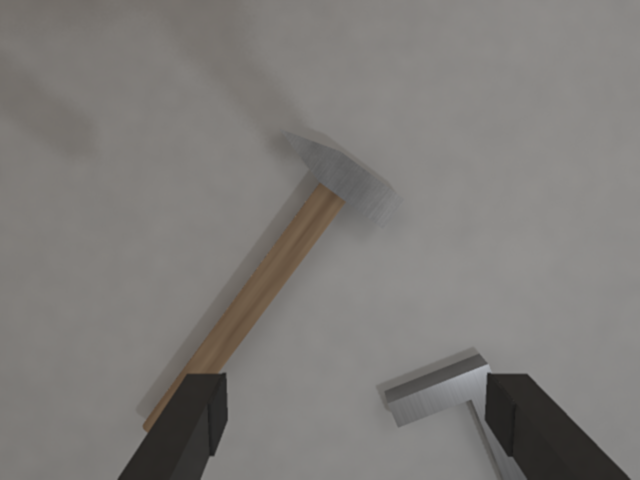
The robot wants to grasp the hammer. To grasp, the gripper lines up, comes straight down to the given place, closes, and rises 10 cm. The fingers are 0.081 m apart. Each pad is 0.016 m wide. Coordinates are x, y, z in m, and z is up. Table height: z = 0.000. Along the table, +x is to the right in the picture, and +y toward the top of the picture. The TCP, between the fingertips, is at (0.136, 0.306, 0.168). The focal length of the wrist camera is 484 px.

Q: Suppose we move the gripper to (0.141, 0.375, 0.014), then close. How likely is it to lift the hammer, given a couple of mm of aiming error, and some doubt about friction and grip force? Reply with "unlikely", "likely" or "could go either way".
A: likely
